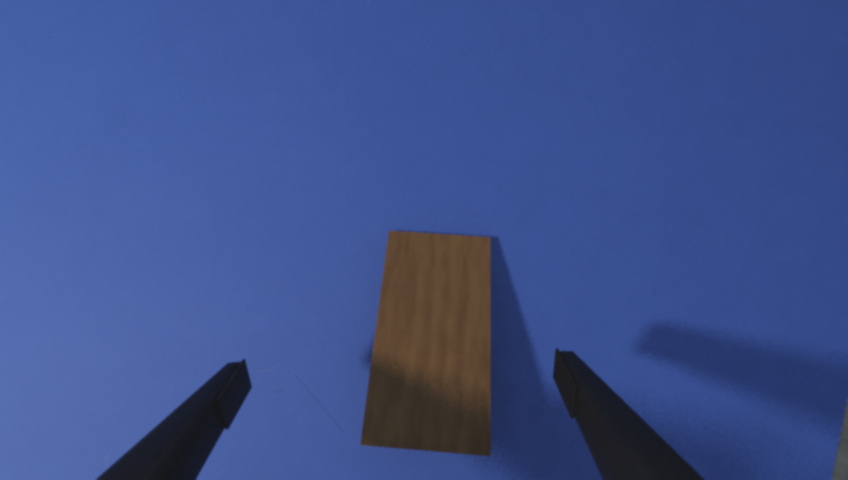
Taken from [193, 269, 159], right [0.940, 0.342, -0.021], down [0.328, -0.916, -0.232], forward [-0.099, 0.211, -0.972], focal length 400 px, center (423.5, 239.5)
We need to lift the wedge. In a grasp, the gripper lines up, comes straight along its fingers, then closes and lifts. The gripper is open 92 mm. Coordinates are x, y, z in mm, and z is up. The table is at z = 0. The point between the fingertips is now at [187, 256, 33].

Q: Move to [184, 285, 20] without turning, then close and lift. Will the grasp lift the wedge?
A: No
